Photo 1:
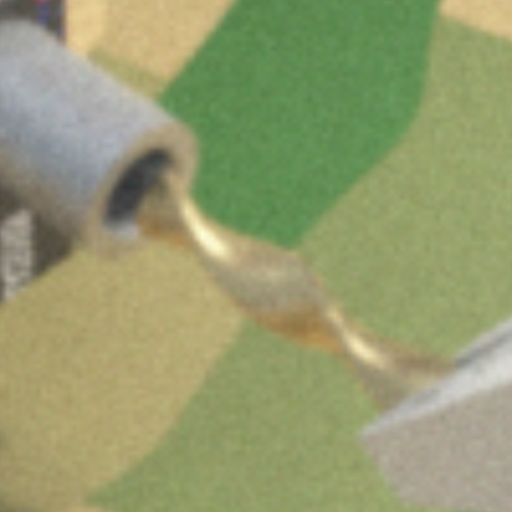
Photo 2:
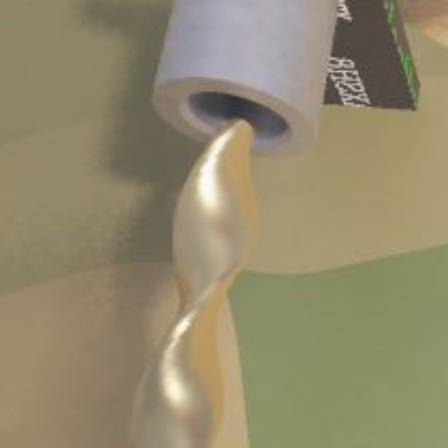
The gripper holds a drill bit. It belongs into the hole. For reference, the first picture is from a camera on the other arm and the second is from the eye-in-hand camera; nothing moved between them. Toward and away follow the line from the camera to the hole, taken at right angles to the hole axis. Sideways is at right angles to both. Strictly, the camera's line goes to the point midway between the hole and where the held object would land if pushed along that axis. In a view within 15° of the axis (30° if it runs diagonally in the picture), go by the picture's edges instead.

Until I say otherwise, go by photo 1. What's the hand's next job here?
It's lined up and straight, so guide it straight in.
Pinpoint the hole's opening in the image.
(142, 193)
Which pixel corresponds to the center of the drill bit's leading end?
(152, 201)
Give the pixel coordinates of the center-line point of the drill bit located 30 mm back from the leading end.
(378, 361)
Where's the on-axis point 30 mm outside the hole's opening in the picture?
(366, 352)
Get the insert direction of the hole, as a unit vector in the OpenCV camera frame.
[-0.70, -0.54, 0.47]
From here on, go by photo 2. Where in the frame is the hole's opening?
(237, 121)
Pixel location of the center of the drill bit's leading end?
(234, 134)
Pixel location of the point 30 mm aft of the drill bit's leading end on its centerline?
(178, 414)
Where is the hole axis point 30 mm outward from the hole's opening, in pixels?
(181, 398)
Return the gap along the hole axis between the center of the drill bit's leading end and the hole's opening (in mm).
1.5 mm
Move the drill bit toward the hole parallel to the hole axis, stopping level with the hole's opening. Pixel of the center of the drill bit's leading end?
(237, 121)
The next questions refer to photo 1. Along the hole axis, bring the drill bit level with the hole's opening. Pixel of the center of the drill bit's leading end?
(142, 193)
